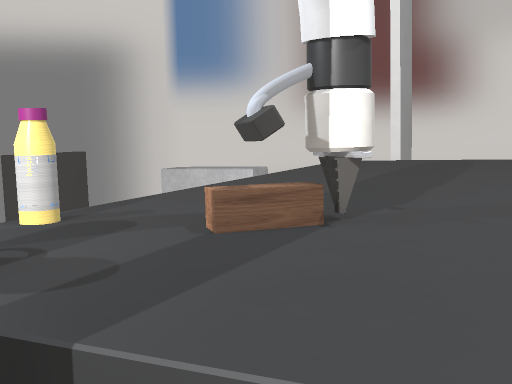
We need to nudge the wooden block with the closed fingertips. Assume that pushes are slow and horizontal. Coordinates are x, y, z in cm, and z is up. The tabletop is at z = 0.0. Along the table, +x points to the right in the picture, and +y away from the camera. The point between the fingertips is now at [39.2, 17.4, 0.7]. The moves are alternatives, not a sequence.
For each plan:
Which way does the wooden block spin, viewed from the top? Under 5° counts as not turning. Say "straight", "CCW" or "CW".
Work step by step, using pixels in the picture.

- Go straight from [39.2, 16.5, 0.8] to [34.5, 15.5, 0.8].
Center of mass: [264, 205]
Path: [341, 213] to [297, 215]
The line of the push goes through the center of mass.
That leaves almost no lever to turn it.
Answer: straight

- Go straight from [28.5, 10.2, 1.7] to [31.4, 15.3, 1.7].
Center of mass: [264, 205]
Path: [236, 217] to [267, 208]
The line of the push goes through the center of mass.
The fingertip meets that side 48° from head-on, so it slides along it, and the force ends up left of the center of mass.
That turns it clockwise.
Answer: CW
